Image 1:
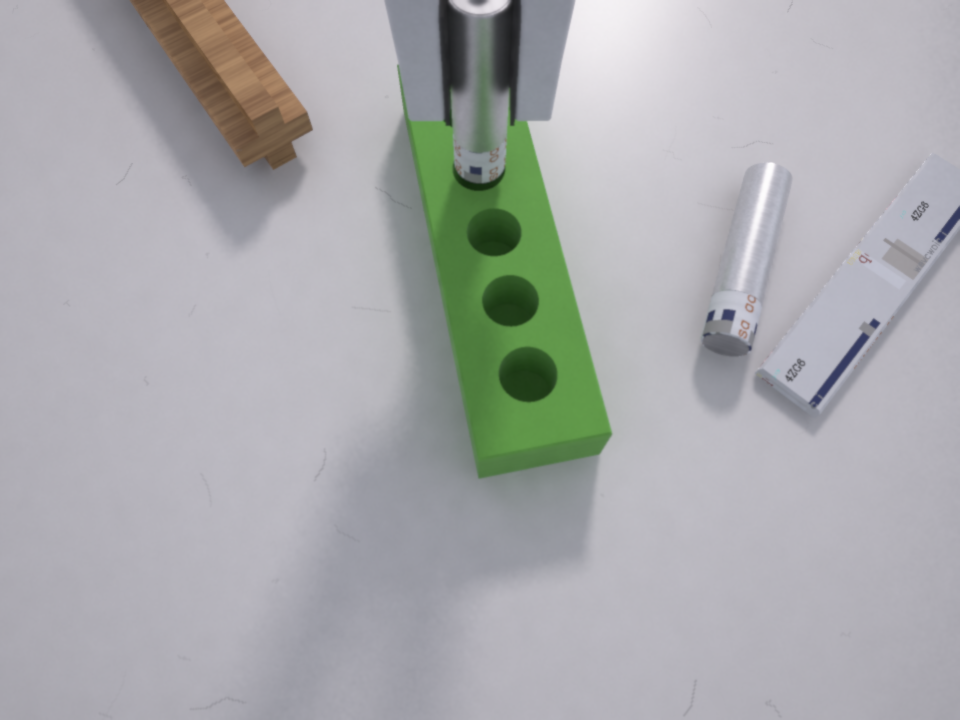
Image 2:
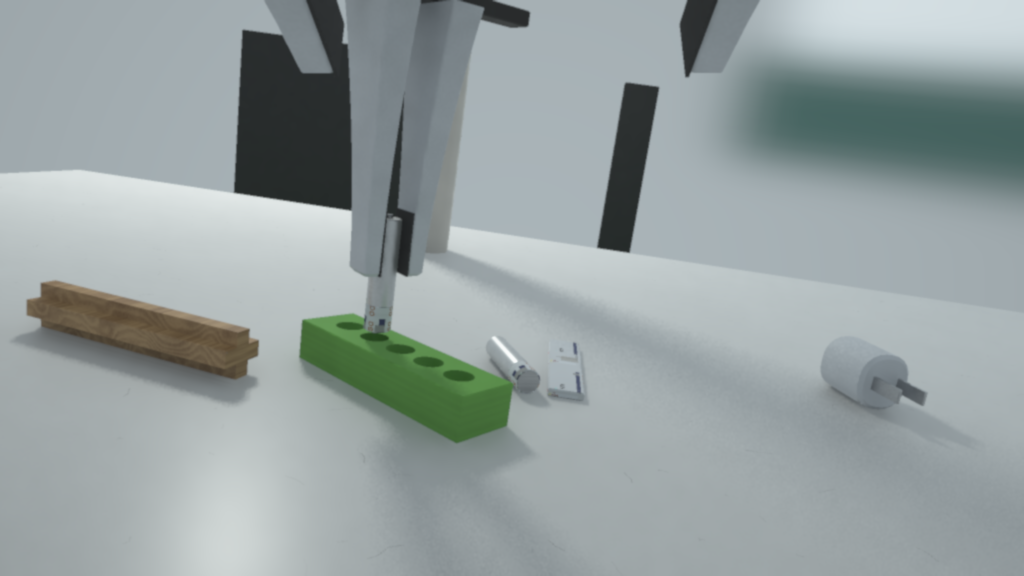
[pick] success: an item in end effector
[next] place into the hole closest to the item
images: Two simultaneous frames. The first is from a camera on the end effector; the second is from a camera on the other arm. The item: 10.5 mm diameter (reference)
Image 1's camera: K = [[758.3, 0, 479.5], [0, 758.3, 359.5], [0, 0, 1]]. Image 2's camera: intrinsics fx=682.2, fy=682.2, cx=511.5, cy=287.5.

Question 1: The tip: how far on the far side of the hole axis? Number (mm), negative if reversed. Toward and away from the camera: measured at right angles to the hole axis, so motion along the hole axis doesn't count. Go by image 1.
-1.0
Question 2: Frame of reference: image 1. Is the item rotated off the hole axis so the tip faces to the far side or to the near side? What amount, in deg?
0 deg
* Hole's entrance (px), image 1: (478, 168)
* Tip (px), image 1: (479, 162)
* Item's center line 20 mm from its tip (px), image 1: (479, 96)
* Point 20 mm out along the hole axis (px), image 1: (478, 105)
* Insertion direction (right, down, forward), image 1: [0.00, 0.35, 0.94]
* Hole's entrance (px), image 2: (374, 337)
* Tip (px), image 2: (377, 329)
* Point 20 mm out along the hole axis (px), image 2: (379, 287)
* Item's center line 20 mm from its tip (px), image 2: (382, 279)
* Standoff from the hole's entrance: 3.4 mm
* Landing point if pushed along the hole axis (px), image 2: (376, 337)
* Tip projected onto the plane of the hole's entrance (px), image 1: (479, 172)
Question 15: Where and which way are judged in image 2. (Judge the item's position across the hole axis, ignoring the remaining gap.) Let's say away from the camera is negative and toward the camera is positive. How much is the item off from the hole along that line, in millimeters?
+0.7 mm
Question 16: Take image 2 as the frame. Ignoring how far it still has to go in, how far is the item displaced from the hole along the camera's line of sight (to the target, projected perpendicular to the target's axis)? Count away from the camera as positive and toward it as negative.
-0.7 mm
